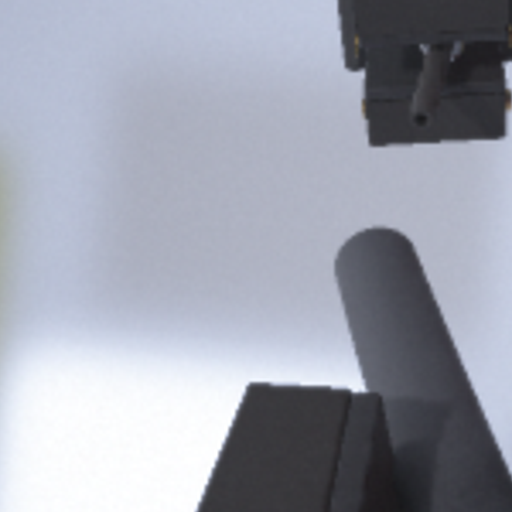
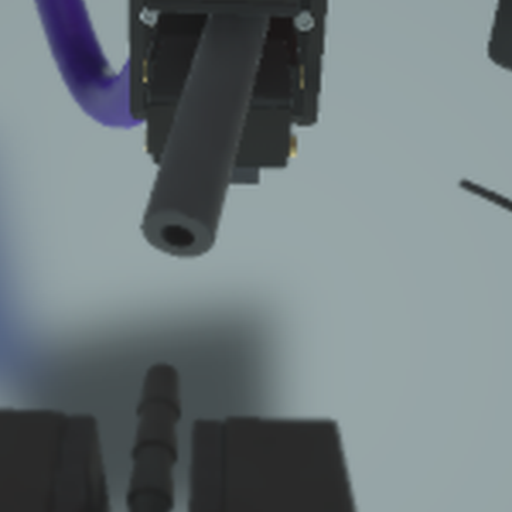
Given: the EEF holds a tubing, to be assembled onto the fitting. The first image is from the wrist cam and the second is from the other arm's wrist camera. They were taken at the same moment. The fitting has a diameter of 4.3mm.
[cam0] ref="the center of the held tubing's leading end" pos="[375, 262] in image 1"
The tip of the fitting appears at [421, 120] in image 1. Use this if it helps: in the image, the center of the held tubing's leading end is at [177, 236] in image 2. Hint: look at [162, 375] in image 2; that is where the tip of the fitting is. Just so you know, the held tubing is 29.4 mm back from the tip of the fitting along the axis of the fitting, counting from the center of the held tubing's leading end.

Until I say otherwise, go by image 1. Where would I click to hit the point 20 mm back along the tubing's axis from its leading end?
[411, 369]
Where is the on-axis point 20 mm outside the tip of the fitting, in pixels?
[399, 209]
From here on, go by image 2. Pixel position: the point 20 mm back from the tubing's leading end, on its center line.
[207, 128]
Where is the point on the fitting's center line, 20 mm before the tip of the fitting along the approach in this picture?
[174, 266]
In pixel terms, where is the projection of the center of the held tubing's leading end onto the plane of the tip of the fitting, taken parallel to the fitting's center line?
[160, 387]
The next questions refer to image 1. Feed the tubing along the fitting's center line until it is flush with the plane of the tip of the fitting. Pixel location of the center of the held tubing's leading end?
[411, 121]
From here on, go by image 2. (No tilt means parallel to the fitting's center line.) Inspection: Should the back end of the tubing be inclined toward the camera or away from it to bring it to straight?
The back end should be inclined 22° away from the camera.
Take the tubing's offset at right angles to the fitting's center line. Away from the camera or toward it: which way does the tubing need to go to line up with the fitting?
toward
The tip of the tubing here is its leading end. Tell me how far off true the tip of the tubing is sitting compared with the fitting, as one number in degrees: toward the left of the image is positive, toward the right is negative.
7°
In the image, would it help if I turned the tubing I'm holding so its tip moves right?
Yes
